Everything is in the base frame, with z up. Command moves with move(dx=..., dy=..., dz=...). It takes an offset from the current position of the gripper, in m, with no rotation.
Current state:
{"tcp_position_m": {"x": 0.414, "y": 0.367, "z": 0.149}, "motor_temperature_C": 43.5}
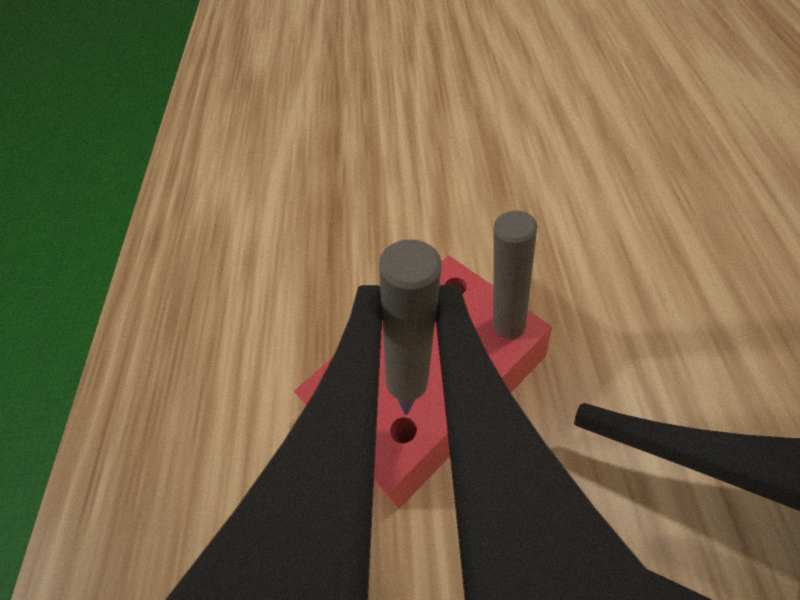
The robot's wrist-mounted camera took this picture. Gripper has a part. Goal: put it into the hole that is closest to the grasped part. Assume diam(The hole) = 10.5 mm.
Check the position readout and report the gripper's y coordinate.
0.367

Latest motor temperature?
43.5 C

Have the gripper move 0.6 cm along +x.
move(dx=0.006, dy=0.000, dz=0.000)
